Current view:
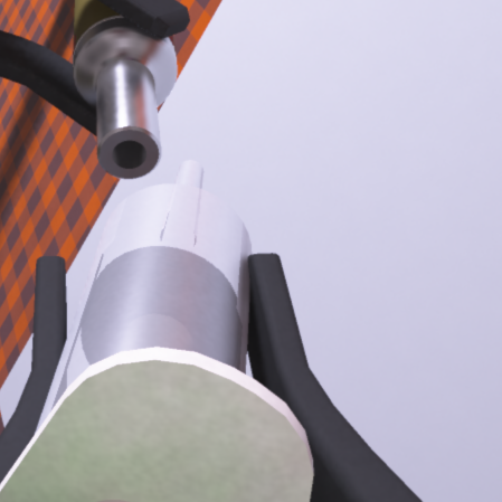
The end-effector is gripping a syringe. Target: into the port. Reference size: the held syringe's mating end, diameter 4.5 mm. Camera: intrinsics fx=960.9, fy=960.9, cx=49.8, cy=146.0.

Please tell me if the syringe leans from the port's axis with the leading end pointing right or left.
Right
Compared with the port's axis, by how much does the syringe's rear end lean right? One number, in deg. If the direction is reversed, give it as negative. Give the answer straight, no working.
-9
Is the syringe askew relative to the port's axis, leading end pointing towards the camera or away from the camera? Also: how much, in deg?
Away, 10°
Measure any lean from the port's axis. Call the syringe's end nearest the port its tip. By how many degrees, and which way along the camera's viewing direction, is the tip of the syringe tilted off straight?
10° away from the camera
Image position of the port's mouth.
(129, 154)
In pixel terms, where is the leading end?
(191, 171)
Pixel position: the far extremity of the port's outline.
(131, 168)
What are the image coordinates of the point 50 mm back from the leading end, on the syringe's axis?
(147, 397)
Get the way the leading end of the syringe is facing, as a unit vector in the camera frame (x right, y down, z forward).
[0.21, -0.41, 0.89]
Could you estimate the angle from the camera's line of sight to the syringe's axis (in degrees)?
26°
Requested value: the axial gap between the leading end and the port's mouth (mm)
3.9 mm
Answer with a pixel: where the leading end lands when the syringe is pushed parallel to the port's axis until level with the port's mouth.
(188, 155)
